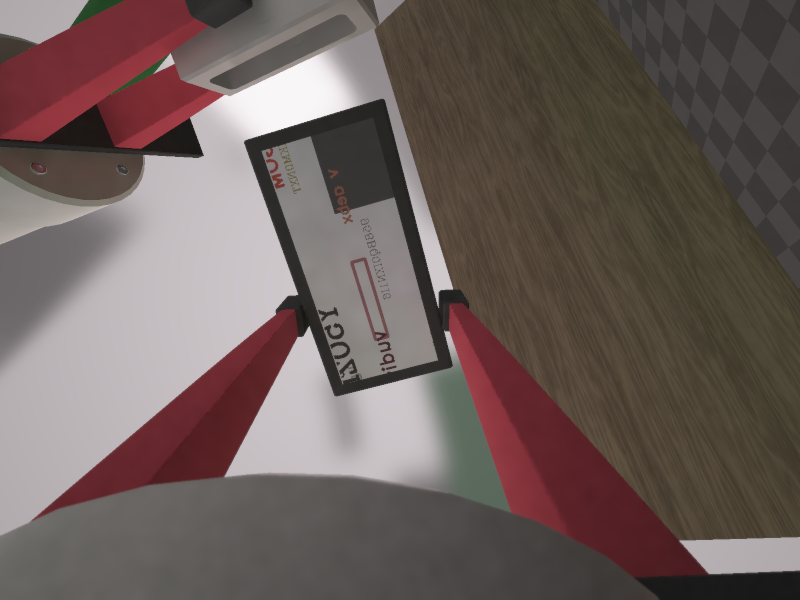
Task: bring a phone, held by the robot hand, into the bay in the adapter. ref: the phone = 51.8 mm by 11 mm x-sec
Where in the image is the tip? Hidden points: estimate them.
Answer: (315,123)
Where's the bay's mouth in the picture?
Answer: (280,56)
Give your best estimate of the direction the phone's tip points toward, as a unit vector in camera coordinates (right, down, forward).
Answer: [-0.27, -0.93, -0.24]
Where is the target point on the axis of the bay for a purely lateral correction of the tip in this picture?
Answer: (302,124)
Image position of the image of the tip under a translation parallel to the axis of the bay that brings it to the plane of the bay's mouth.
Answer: (295,55)
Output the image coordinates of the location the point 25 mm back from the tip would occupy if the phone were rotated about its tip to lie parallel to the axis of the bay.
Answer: (336,192)
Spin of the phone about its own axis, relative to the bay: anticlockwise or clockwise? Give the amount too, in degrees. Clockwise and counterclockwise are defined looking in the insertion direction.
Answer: 15° clockwise
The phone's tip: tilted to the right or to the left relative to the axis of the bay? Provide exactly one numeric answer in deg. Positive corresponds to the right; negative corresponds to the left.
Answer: 0
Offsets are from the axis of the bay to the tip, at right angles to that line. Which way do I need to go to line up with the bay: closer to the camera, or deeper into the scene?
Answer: Closer to the camera.
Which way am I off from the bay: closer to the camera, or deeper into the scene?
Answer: Deeper into the scene.
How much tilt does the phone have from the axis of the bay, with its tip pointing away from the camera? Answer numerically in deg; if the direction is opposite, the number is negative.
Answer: 0
